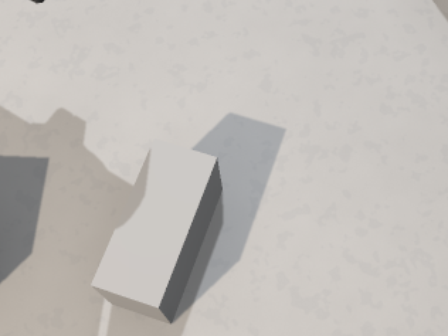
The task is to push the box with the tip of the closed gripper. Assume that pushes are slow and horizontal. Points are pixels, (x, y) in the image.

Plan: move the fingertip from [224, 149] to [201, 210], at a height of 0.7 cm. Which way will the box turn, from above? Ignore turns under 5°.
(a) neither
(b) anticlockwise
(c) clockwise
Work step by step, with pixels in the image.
In the image, it goes mostly down.
The center of mass is at [163, 232]. Projected to the push's height, it's at [167, 241].
The push's line passes right of the center of mass.
Pushing down, right of the center of mass, turns it clockwise.
Answer: c
